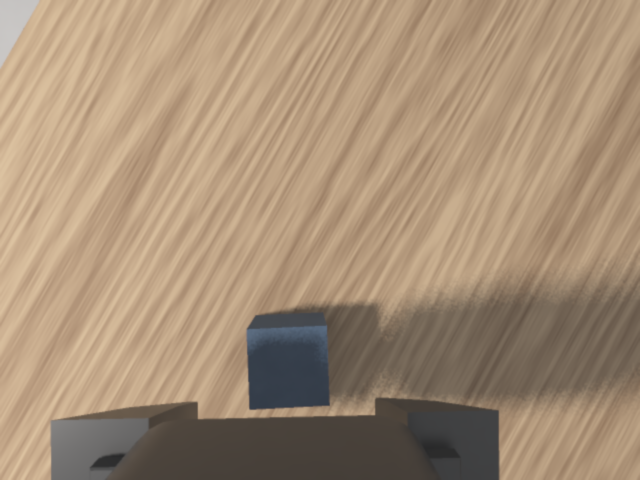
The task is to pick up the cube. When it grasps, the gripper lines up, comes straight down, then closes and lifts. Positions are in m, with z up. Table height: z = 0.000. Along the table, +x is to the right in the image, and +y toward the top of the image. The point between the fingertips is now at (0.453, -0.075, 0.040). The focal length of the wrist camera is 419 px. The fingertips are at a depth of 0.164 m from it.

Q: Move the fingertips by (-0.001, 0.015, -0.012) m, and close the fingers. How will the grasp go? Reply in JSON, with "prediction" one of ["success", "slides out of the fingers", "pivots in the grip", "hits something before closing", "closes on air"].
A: {"prediction": "success"}

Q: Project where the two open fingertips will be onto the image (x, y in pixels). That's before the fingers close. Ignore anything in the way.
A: (203, 368) and (368, 365)

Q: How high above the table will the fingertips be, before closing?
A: 0.029 m
